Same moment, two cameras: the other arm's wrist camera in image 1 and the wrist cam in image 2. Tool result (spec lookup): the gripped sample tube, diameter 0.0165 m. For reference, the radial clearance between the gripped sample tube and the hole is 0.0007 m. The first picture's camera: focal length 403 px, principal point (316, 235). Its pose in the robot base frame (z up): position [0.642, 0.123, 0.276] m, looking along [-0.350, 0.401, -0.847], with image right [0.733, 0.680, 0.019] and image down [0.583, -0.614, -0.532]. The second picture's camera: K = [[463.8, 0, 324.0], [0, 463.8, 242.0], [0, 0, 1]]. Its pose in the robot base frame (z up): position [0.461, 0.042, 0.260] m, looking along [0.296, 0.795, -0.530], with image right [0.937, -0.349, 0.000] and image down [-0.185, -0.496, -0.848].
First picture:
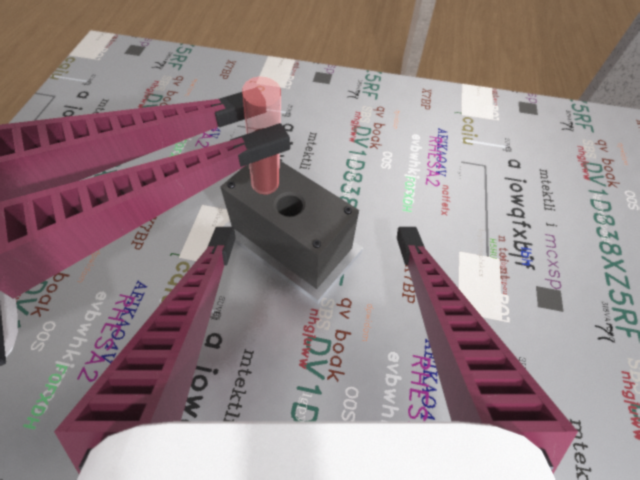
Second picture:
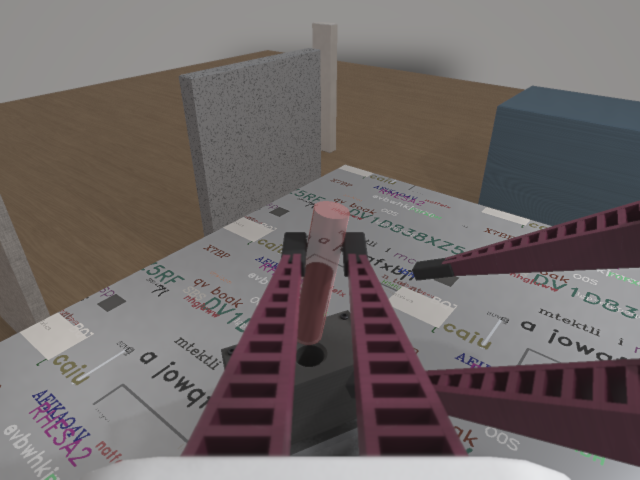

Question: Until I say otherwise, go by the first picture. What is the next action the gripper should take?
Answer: Swing the gripped sample tube's top 3° to the left and 9° away from the viewer, pivoting on its leading end. Shift the gripped sample tube 14.1 mm to the right and 4.1 mm away from the viewer. Then slide it straight in.
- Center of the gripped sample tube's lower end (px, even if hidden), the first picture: (265, 183)
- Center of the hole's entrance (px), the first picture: (289, 204)
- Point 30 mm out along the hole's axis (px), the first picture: (287, 174)
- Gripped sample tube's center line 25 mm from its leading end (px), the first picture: (264, 159)
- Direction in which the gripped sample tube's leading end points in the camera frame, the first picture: [-0.10, 0.39, 0.91]
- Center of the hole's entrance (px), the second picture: (309, 353)
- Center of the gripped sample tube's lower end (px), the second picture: (306, 334)
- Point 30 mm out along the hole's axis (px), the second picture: (308, 315)
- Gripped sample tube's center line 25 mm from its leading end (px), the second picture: (313, 298)
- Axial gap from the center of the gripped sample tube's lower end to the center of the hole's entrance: 28.8 mm
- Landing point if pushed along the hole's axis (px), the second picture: (307, 372)
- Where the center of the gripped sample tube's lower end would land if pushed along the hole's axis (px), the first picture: (268, 211)
